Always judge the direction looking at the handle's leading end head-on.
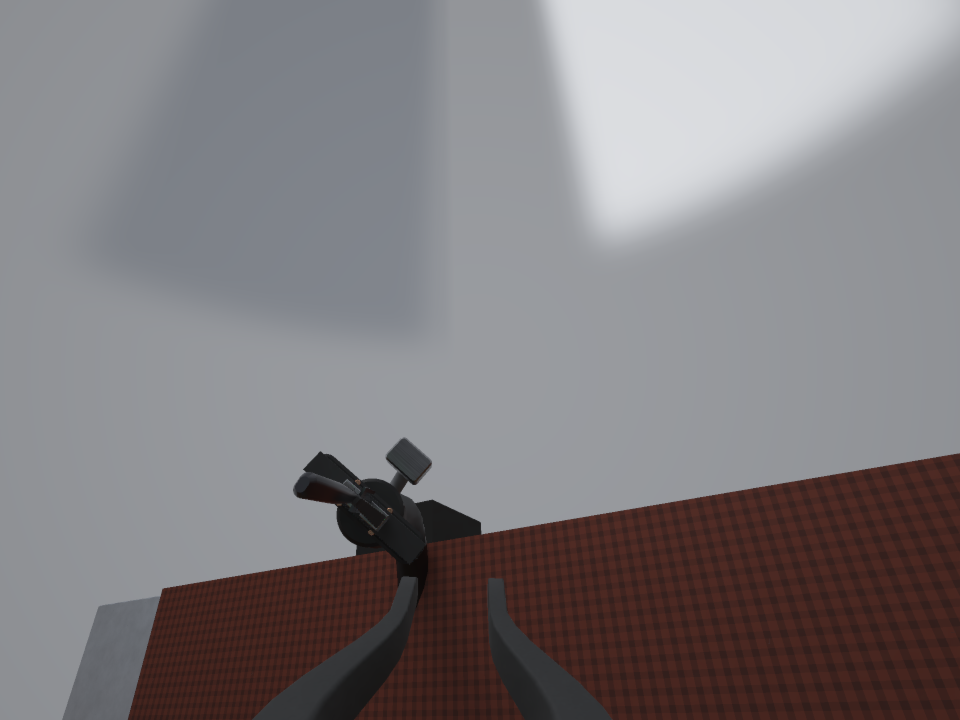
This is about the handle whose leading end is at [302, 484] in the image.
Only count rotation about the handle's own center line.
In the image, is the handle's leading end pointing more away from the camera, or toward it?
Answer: Toward
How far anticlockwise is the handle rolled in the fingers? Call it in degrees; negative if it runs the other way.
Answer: 8
